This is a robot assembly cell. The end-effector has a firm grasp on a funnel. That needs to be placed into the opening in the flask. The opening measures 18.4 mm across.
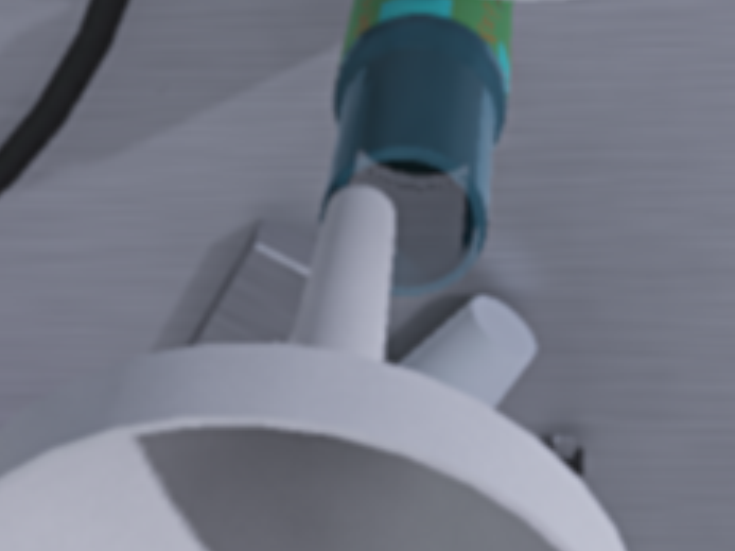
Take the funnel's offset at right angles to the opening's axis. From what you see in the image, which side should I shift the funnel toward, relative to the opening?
The right

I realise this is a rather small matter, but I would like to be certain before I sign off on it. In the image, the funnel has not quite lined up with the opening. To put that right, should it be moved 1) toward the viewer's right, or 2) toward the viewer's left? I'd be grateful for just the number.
1

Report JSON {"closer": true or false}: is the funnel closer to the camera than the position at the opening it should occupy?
{"closer": true}

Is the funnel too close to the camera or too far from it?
Too close
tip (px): (360, 217)
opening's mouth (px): (403, 224)
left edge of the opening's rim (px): (332, 213)
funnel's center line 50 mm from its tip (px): (318, 452)
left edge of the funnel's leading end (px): (325, 211)
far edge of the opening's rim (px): (393, 286)
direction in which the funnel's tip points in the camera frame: [0.07, -0.64, 0.76]
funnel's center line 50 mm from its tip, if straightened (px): (318, 452)
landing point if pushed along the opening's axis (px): (362, 208)
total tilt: 0°
